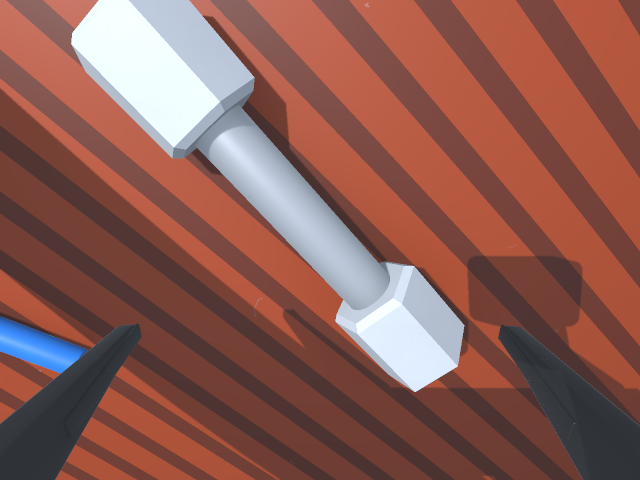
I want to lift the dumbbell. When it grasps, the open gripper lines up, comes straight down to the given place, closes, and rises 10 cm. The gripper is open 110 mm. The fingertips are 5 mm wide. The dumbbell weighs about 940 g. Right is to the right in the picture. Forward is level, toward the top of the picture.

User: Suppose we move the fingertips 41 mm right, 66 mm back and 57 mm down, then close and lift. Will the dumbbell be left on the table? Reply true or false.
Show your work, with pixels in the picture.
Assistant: Open fingertips: (293, 370) and (507, 370)
Their height above the table: 25 mm
Way in: clear.
The fingers overlap it by 15 mm from their tips.
They meet a corner or a slope.
That's too steep for friction to hold.
Answer: true
